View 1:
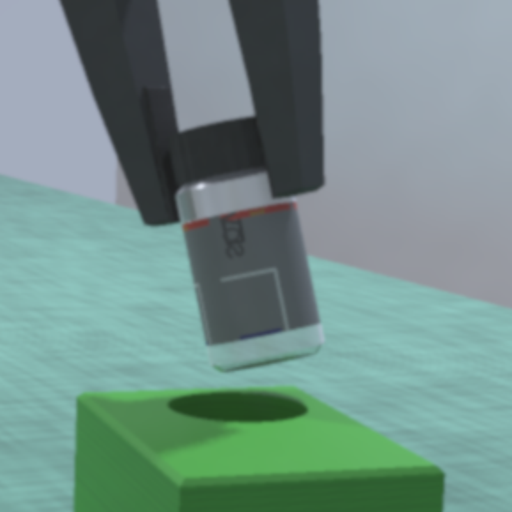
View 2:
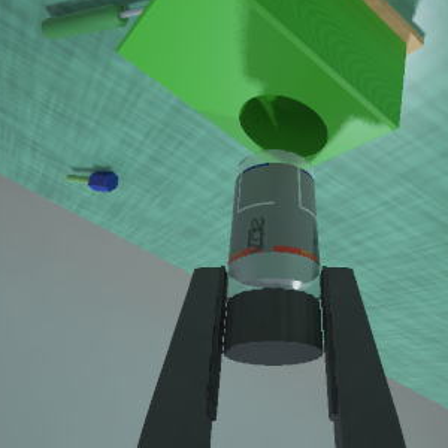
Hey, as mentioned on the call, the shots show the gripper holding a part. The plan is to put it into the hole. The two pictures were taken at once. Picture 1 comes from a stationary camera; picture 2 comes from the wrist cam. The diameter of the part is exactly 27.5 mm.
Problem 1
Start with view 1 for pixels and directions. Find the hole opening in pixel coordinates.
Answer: (237, 406)

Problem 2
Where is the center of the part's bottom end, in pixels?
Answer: (269, 362)

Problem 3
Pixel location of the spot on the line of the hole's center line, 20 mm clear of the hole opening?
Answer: (241, 321)

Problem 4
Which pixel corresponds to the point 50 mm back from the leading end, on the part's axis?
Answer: (227, 155)

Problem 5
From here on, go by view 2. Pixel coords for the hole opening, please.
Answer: (282, 128)

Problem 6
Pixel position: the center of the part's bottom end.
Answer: (275, 169)

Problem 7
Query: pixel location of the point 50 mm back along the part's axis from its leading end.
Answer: (273, 324)

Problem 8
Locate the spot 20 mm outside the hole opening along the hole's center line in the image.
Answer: (265, 174)

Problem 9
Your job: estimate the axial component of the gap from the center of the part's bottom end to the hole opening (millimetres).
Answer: 8.5 mm

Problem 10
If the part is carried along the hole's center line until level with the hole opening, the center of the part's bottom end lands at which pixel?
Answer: (281, 150)

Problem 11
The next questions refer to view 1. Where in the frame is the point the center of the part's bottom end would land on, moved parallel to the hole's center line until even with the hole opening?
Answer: (267, 397)

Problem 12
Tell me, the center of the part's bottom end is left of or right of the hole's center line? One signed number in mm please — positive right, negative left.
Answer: 6.9

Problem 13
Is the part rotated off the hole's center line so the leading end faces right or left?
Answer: right

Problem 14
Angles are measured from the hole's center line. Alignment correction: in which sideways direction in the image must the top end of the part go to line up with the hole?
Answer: Right

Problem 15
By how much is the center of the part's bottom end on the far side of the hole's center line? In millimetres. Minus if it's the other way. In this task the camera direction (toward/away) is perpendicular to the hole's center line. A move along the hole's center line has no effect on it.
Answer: 11.4

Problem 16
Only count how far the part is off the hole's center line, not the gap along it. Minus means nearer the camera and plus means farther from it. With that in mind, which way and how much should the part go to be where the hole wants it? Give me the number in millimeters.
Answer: -11.4 mm

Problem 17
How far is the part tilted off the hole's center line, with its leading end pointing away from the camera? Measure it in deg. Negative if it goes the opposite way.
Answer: -8

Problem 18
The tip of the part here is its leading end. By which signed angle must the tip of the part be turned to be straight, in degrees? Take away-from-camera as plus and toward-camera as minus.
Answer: +8°

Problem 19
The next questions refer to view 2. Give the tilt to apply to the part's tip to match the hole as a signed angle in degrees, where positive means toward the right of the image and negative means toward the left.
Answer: +16°

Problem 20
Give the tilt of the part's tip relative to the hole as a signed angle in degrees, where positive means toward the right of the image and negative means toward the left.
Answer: -16°
